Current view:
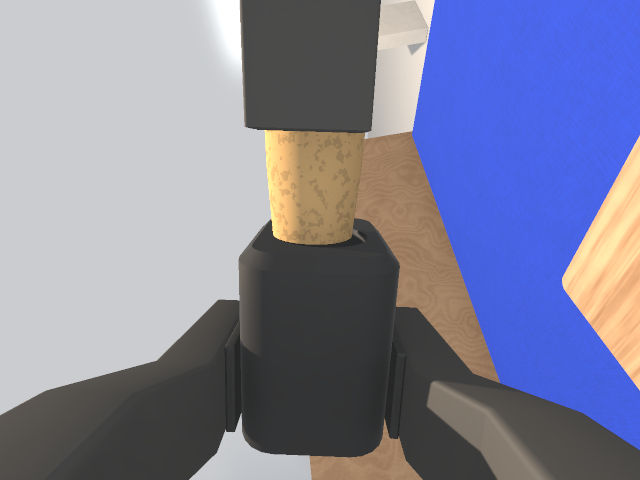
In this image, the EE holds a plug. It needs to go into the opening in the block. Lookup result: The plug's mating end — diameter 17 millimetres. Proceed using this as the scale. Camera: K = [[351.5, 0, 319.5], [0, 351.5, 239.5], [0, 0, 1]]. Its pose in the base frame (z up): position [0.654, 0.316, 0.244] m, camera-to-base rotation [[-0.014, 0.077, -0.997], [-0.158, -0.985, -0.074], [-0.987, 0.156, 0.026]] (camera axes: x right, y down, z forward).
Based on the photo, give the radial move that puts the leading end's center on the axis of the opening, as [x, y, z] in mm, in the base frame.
[-0.6, -0.2, -1.7]

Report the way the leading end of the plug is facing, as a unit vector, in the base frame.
[-0.19, -0.96, 0.19]

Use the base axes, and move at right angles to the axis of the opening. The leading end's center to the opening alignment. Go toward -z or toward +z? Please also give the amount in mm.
-z, 1.7 mm

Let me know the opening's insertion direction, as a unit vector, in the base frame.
[-0.18, -0.96, 0.20]
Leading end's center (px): (312, 233)
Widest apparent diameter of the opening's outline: 93 px
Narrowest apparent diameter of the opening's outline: 22 px
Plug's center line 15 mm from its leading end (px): (314, 152)
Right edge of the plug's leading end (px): (351, 235)
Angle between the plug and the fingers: 0°
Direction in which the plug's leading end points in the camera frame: [-0.03, 0.96, 0.26]
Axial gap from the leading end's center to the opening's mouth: 0.2 mm
